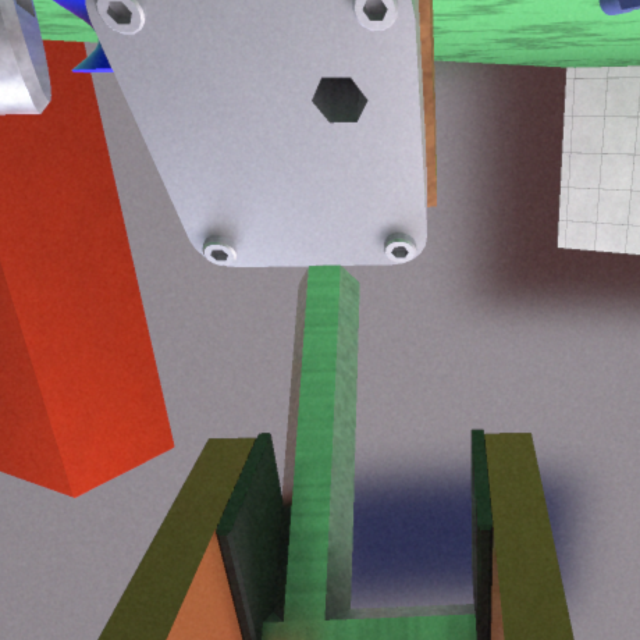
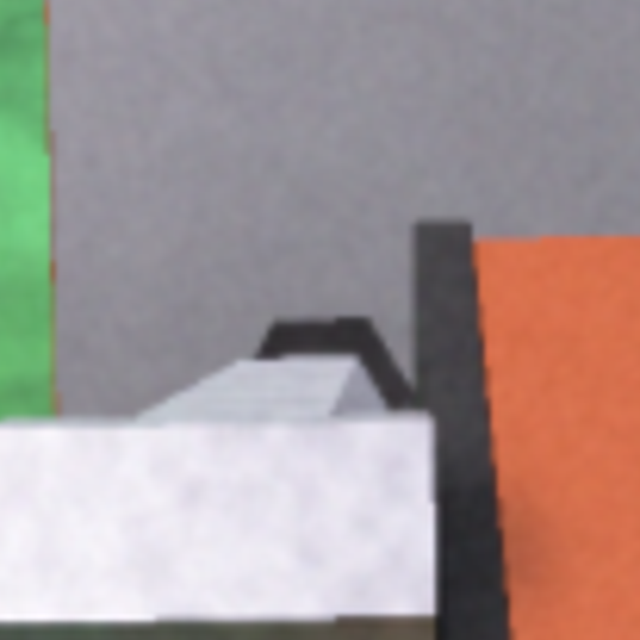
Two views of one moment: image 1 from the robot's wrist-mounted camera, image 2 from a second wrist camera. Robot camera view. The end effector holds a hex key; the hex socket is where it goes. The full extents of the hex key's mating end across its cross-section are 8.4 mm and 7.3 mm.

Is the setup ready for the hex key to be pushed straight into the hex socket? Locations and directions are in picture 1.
No. Shift the hex key 1 mm to the left. Then push it straight in.
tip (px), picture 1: (329, 281)
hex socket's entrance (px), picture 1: (339, 100)
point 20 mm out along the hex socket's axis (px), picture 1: (332, 187)
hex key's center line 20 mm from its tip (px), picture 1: (322, 405)
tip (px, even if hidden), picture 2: (301, 457)
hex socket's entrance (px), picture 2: (323, 400)
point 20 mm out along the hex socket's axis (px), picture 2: (322, 428)
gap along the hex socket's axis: 38 mm
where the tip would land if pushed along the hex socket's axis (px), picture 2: (308, 396)
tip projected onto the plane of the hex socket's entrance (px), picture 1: (344, 101)

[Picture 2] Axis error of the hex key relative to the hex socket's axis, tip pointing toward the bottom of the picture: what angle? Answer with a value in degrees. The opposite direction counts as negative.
+1
